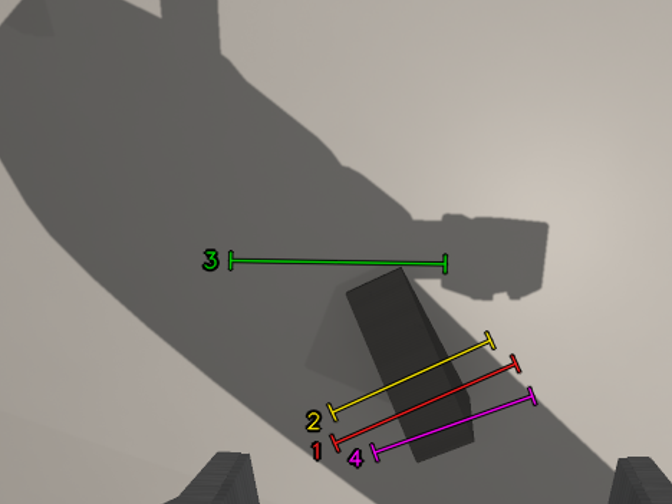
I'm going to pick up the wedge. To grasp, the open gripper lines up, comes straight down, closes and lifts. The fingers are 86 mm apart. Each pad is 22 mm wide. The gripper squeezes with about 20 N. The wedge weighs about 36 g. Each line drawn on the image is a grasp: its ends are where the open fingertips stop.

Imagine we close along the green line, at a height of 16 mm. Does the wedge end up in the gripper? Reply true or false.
false
